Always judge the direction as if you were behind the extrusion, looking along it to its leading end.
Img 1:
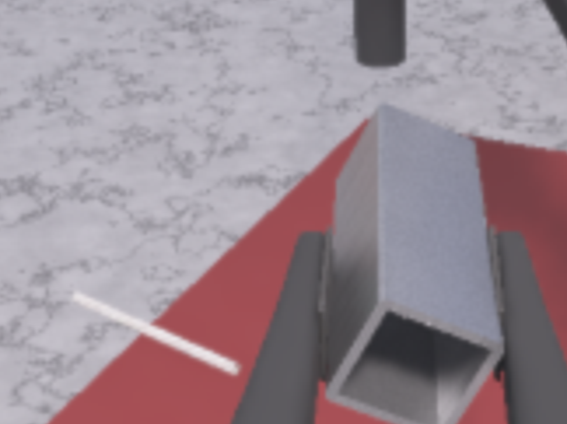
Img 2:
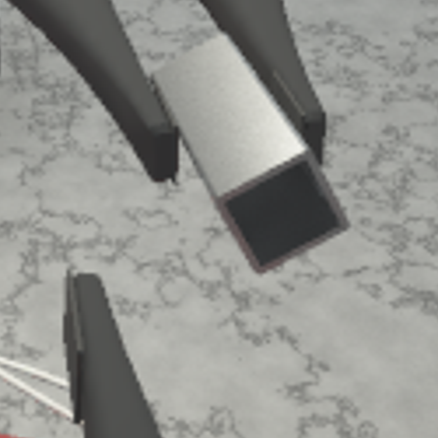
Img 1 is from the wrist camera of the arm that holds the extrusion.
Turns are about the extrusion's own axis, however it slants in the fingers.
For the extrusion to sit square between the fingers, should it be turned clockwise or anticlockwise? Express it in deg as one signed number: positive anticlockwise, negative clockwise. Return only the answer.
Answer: +27
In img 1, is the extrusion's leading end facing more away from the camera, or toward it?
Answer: Away
